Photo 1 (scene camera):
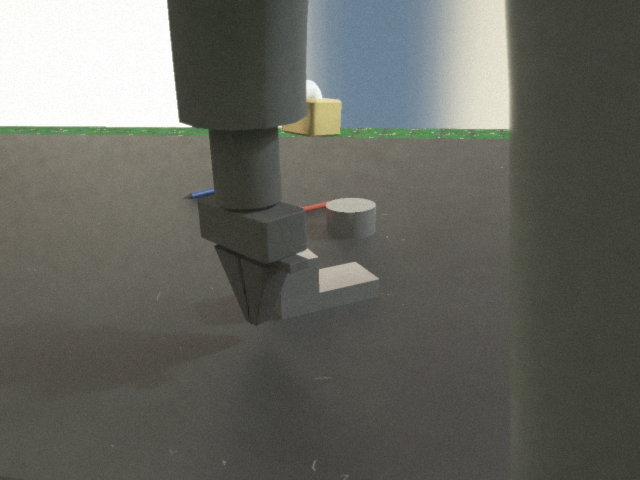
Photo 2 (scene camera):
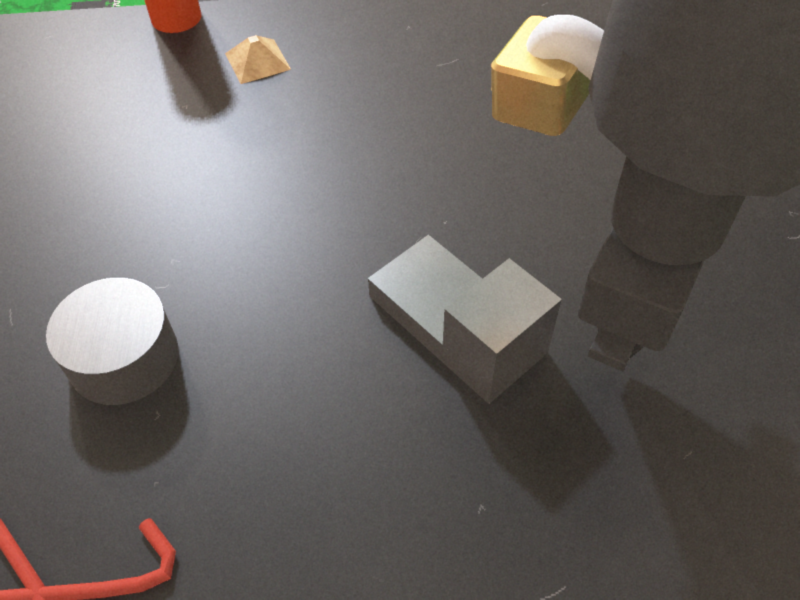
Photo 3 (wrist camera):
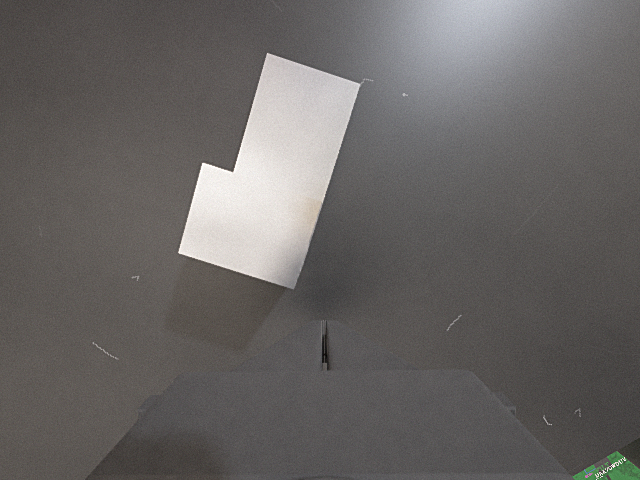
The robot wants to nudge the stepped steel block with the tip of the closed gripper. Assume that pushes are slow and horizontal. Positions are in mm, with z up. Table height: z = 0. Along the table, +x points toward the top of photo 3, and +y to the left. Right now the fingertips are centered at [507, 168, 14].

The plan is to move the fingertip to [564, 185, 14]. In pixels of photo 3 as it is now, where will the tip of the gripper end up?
[285, 205]

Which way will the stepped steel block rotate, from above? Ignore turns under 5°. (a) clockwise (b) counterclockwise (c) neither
c
